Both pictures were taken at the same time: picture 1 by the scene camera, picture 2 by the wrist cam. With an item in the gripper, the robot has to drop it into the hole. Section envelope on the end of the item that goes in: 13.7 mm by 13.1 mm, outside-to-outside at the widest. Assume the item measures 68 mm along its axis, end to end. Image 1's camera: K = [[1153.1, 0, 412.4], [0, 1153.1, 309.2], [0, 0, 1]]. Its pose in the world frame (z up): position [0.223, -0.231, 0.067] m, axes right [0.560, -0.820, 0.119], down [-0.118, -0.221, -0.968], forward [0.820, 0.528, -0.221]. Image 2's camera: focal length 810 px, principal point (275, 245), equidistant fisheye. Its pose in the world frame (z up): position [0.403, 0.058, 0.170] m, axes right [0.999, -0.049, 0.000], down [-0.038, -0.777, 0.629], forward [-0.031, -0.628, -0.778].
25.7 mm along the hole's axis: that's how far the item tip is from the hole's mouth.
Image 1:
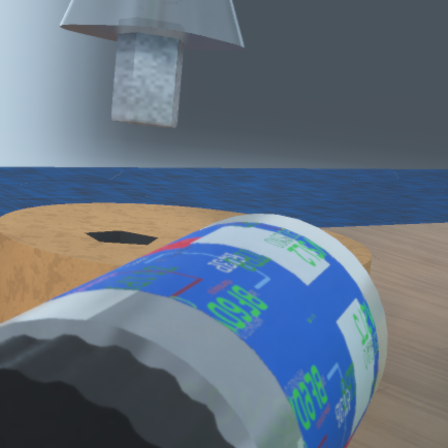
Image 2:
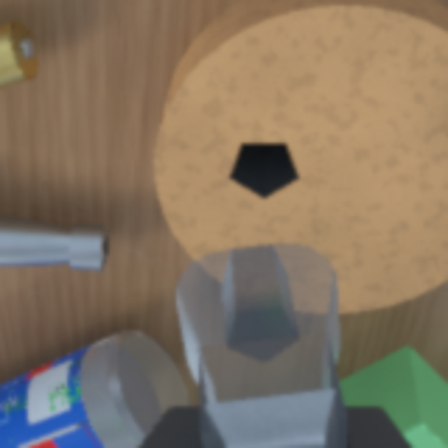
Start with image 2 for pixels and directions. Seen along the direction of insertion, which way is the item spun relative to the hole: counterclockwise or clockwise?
It's spun counterclockwise.
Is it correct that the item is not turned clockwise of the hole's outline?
Yes
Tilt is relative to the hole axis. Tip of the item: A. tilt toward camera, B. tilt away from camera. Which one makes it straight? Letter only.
A
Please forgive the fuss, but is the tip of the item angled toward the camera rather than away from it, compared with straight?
No
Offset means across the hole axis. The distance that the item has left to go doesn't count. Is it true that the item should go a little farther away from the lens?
No
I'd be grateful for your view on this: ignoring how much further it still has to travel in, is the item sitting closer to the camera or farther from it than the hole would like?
farther
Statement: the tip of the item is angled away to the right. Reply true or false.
false
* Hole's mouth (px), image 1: (122, 237)
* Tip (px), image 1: (145, 124)
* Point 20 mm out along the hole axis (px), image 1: (128, 146)
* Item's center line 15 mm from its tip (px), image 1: (151, 51)
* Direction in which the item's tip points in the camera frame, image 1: [-0.11, 0.99, 0.10]
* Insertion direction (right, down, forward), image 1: [-0.12, 0.97, 0.22]
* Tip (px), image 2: (254, 268)
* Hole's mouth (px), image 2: (264, 168)
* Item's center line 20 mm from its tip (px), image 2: (261, 331)
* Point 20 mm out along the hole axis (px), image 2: (263, 223)
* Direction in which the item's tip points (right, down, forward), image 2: [-0.09, -0.56, 0.83]
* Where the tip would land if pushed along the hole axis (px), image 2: (256, 195)
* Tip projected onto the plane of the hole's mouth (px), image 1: (137, 244)
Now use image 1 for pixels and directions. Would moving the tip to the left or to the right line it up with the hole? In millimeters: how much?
3.3 mm left
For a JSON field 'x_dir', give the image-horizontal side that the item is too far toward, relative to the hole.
right
